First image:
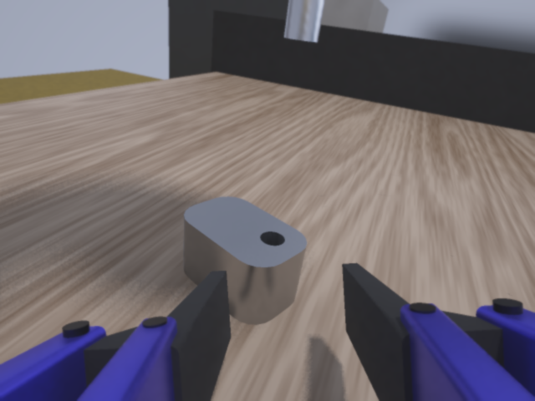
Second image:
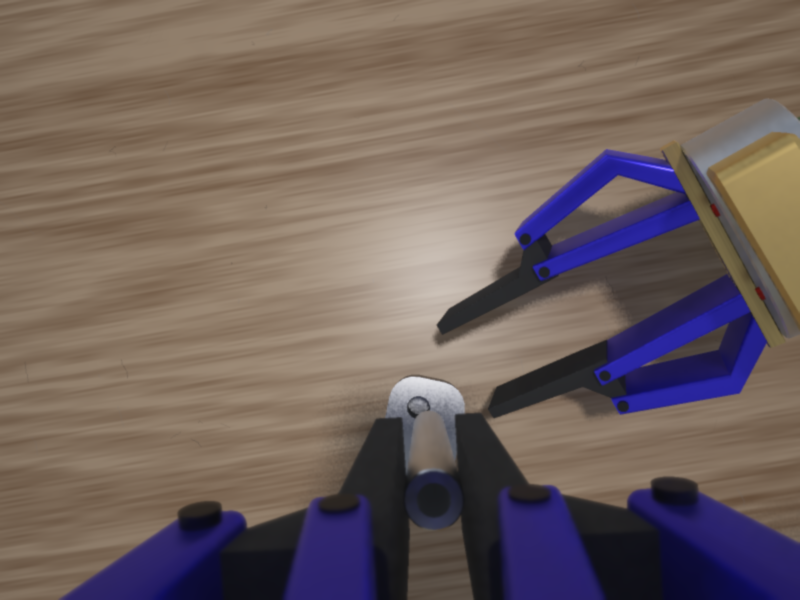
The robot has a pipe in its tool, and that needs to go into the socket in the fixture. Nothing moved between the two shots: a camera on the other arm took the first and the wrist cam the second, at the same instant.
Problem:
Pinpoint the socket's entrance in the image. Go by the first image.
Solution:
(272, 238)
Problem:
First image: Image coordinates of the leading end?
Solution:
(300, 39)
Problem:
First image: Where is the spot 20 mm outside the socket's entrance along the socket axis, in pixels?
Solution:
(279, 195)
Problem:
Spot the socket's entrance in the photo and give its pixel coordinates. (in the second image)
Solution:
(418, 407)
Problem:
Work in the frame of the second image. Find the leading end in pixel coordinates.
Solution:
(429, 426)
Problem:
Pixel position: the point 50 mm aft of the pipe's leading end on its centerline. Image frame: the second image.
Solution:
(430, 453)
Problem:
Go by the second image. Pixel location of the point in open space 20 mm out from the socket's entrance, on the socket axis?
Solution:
(418, 412)
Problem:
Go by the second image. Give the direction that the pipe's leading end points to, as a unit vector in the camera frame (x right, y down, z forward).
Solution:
[0.04, 0.08, 1.00]
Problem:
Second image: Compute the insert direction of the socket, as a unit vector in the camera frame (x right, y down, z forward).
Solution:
[0.04, 0.08, 1.00]
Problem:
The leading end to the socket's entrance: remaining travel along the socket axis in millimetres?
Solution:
75 mm
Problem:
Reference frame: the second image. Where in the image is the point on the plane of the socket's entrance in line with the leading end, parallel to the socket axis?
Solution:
(427, 404)
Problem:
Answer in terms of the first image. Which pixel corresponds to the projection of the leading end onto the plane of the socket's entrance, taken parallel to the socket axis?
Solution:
(269, 243)
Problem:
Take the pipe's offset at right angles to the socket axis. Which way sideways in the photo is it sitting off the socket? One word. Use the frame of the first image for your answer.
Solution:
left
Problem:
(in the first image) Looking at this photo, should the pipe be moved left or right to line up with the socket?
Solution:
It should be moved right.
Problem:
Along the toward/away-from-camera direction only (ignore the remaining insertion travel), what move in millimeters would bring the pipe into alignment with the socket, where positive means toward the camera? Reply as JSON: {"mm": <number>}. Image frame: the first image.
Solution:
{"mm": -4}
